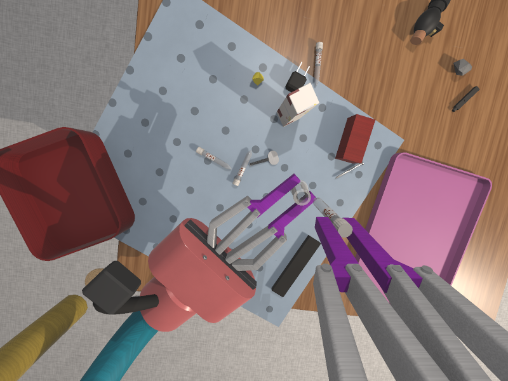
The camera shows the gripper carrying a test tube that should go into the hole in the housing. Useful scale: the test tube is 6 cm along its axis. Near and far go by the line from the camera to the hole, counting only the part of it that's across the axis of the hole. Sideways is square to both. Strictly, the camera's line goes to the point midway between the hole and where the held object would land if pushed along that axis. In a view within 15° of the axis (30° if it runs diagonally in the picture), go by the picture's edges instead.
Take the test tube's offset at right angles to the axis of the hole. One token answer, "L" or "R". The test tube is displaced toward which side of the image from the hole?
R
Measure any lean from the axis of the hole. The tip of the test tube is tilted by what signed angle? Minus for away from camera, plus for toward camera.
+4°
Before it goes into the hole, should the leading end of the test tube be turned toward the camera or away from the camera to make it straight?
away
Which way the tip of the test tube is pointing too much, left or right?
It points too much to the left.
